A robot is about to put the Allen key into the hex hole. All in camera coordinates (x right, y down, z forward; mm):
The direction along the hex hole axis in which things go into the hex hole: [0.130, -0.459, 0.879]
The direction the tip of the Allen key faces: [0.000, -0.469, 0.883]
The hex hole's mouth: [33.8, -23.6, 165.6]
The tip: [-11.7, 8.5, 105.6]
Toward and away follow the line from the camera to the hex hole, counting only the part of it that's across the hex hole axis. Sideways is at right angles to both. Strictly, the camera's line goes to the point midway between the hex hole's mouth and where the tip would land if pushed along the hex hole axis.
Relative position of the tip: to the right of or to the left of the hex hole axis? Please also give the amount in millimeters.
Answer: left, 36.1 mm
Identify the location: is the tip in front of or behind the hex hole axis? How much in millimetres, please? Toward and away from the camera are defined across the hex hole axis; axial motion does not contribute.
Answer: behind, 3.9 mm
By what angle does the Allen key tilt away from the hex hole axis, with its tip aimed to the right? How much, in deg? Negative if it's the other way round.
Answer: -7
